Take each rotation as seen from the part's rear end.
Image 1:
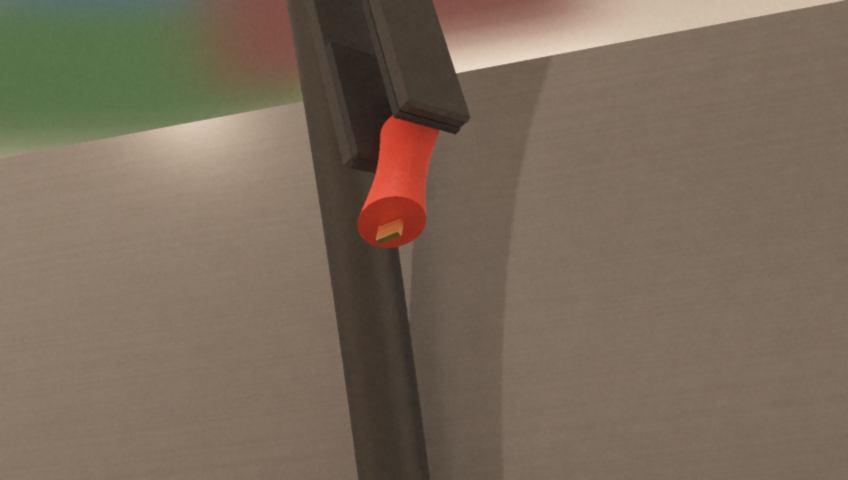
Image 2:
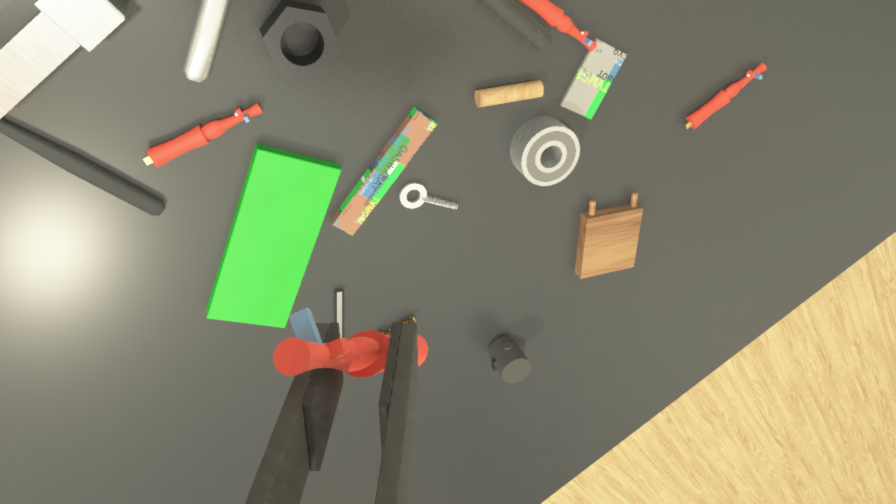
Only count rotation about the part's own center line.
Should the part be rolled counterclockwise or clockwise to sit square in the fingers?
Clockwise

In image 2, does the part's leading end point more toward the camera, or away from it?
Away
